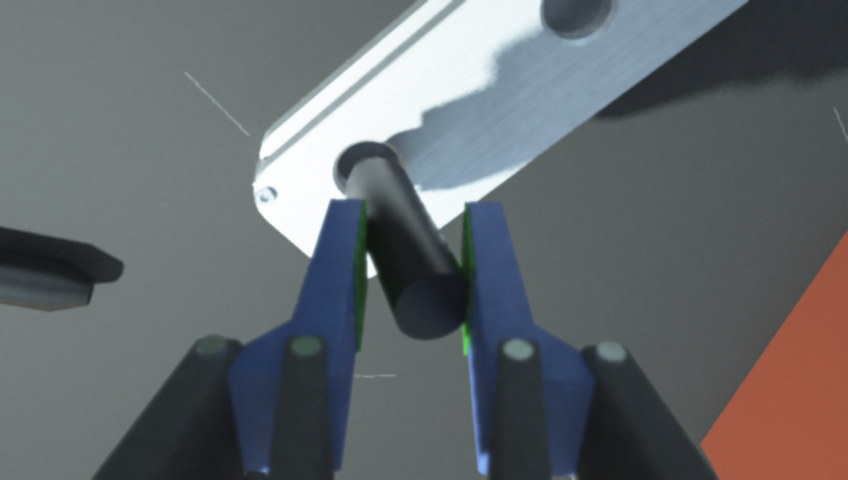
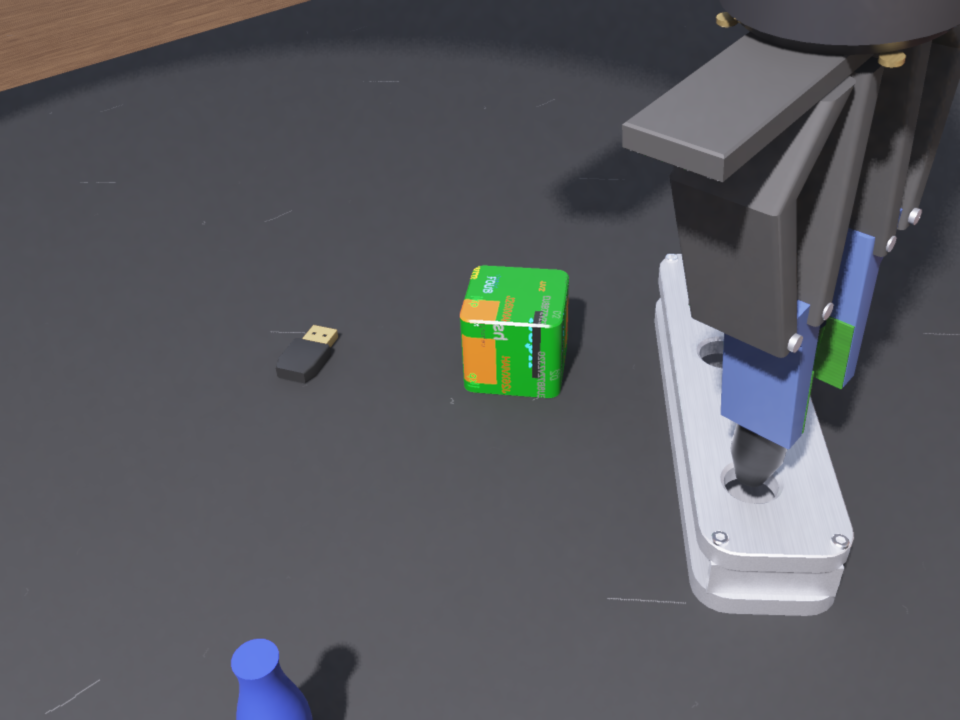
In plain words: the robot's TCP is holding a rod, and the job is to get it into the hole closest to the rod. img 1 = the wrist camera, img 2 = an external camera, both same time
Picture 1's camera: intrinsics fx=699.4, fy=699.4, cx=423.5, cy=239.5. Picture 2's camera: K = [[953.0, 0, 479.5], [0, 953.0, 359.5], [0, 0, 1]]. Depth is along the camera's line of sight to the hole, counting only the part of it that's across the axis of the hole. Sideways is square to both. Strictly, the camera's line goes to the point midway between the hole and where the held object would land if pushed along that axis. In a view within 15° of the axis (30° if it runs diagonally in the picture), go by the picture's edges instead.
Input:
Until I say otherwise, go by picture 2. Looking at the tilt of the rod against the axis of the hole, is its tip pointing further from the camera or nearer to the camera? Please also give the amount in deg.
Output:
9 deg nearer
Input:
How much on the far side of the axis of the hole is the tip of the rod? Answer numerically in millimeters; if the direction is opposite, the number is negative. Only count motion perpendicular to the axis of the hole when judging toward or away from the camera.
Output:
0.3
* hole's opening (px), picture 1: (369, 172)
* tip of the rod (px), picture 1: (368, 171)
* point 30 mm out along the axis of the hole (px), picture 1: (376, 231)
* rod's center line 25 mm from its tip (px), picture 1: (391, 217)
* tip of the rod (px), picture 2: (749, 478)
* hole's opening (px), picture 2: (751, 481)
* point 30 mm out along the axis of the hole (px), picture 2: (765, 412)
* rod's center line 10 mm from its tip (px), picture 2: (756, 453)
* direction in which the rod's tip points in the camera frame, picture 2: [-0.08, 0.85, 0.52]
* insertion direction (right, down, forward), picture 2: [0.03, 0.78, 0.62]
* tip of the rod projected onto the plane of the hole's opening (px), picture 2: (749, 480)
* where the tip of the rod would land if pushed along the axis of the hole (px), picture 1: (368, 169)
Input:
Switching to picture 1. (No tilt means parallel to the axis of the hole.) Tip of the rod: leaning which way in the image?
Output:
Left
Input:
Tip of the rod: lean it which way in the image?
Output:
Right
